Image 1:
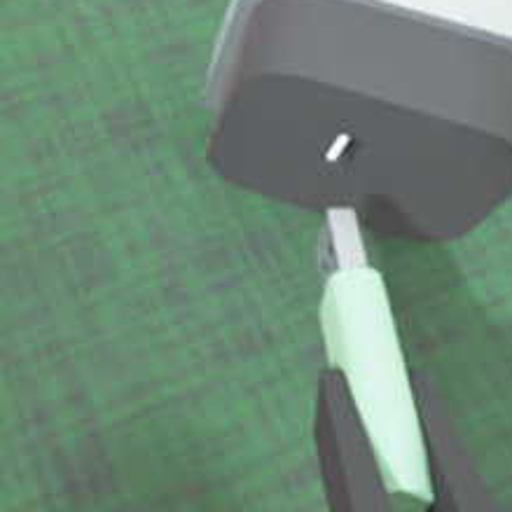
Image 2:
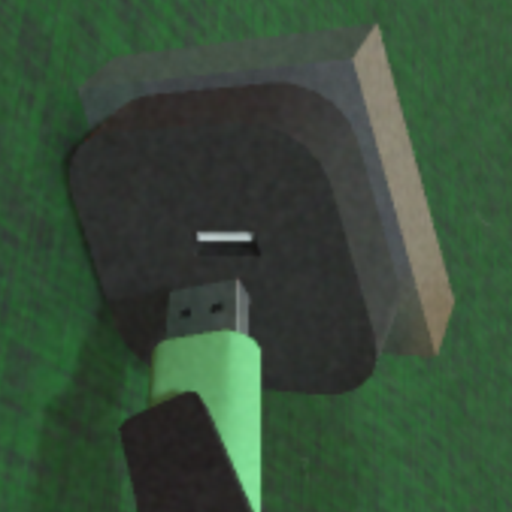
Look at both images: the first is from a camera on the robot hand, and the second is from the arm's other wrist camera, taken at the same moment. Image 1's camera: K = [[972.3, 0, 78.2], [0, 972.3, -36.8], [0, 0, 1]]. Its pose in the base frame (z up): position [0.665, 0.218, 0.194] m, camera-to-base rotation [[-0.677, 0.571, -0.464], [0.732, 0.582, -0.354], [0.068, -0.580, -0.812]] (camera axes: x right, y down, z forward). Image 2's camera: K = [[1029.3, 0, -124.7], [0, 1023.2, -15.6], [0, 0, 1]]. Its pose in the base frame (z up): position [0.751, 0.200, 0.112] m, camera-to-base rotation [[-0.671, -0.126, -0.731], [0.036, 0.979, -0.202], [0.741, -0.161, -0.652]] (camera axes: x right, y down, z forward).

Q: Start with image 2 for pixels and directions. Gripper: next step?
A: Swing the grasped item's tail end 20° left and 4° to the near side, pivoting on its tip. Roll it 6° clockwise, as seen from its tail end. Shift the grasped item 2.5 mm left and 2.0 mm to the far side. Then guide it straight in.
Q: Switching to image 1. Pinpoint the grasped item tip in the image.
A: x=334, y=228
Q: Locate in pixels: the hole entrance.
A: x=341, y=153
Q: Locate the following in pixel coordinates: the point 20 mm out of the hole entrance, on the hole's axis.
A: x=325, y=254
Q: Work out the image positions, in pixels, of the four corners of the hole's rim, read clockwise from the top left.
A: x=338, y=134, x=364, y=142, x=344, y=170, x=319, y=162
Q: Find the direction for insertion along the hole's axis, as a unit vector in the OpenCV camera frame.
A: [0.30, -0.76, 0.57]
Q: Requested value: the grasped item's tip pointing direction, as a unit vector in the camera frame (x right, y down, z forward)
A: [0.00, -0.67, 0.74]
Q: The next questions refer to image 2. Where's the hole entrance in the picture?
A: x=223, y=244
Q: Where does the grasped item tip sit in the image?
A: x=208, y=293
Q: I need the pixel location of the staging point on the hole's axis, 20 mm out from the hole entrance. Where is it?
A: x=182, y=304
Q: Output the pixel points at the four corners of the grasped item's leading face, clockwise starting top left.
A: x=168, y=291, x=238, y=277, x=249, y=296, x=180, y=309
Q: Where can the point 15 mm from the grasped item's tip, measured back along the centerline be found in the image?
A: x=204, y=367
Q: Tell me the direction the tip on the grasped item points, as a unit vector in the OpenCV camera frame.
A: [0.30, -0.51, 0.80]
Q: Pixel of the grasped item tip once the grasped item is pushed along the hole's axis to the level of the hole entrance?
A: x=240, y=245
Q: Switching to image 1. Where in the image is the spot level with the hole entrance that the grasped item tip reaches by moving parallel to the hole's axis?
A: x=347, y=146
